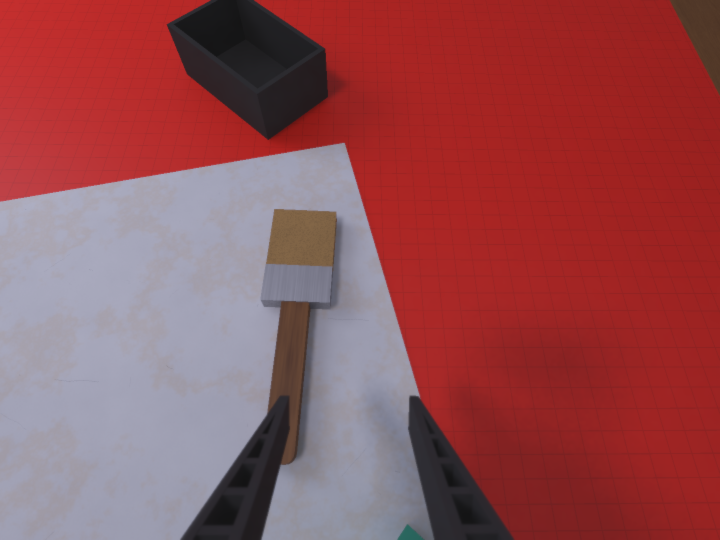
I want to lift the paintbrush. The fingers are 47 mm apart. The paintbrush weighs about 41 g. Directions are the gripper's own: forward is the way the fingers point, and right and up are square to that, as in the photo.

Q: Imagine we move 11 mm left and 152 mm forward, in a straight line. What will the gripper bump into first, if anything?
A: The paintbrush

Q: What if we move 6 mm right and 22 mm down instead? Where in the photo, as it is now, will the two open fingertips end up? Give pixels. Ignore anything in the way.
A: (306, 463) and (422, 463)

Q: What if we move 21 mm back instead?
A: (280, 444) and (417, 444)

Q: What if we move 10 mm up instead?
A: (289, 389) and (409, 389)

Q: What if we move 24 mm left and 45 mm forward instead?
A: (253, 367) and (348, 367)

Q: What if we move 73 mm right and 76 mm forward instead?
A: (436, 346) and (516, 347)

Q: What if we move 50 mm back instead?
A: (263, 503) and (433, 503)

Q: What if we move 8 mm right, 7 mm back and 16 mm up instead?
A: (308, 383) and (434, 383)

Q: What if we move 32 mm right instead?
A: (371, 412) and (489, 412)
